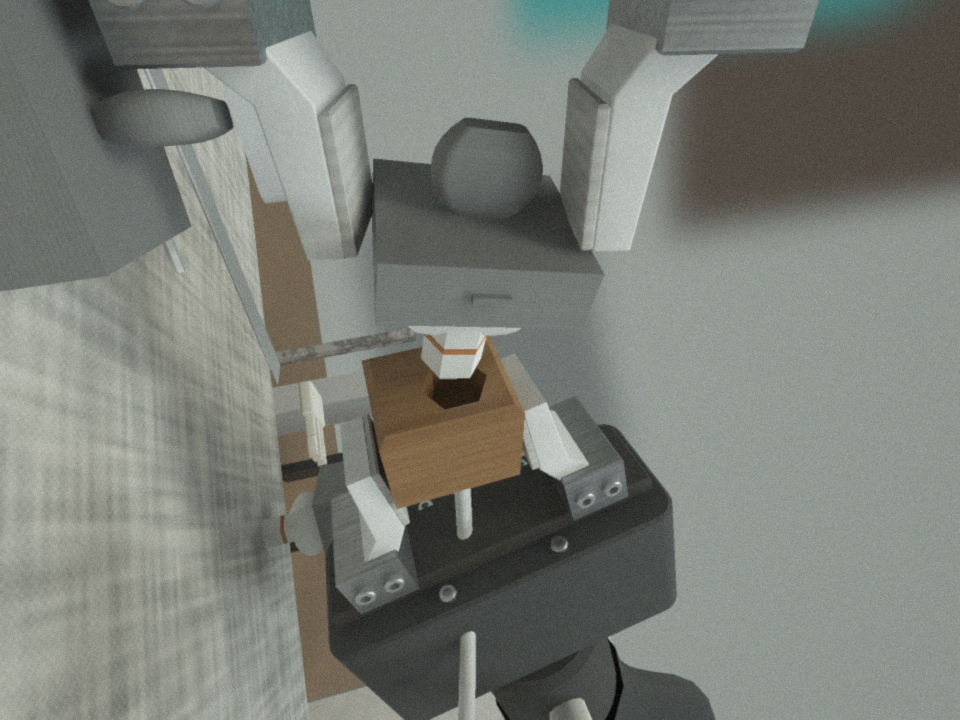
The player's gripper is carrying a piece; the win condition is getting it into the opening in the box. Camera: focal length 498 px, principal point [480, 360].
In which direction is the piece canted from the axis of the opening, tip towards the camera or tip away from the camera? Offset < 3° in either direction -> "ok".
ok

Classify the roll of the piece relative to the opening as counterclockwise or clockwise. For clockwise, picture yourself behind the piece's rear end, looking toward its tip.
clockwise

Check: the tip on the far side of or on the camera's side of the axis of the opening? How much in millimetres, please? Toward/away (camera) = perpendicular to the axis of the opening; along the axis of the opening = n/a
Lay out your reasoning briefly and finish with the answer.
Tip at [451, 359], opening at [454, 382]
Gap along the axis ≈ 4.8 mm
Pushed straight in, it lands at [452, 374]
Its miss has a component of 8.6 px away from the camera
Scale that way ≈ 3.39 px/mm
Offset = 8.6 / 3.39 = 2.5 mm
Answer: 2.5 mm to the far side

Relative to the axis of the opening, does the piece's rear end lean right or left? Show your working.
Tip at [451, 359]
30 mm back along its center line: [473, 241]
If it were straight, that would be at [441, 242]
The difference has a component of 32.5 px right
At about 5.71 px/mm, that's 32.5 / 5.71 = 5.7 mm
Its rear end leans asin(5.7 / 30) = 11° that way, so its tip points left
Answer: right

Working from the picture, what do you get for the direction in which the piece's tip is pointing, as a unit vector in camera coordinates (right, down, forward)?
[-0.17, 0.70, 0.70]
